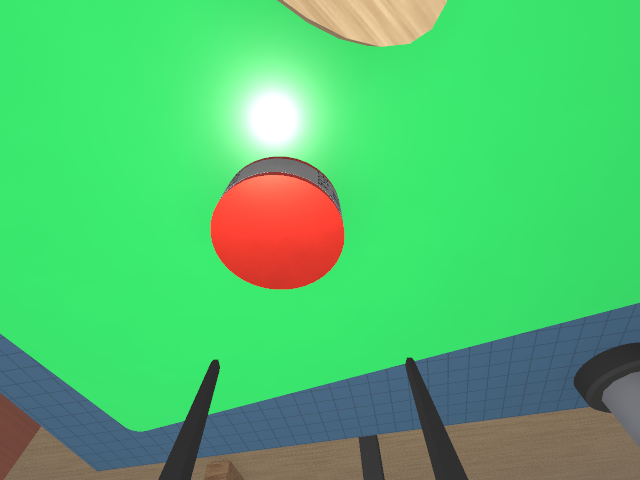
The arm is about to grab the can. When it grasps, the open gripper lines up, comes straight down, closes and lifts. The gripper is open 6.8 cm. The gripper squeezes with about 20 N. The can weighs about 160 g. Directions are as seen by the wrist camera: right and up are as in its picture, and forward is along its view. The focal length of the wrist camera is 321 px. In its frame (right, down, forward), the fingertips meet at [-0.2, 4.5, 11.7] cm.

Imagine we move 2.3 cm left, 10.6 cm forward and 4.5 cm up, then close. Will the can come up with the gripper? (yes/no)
no
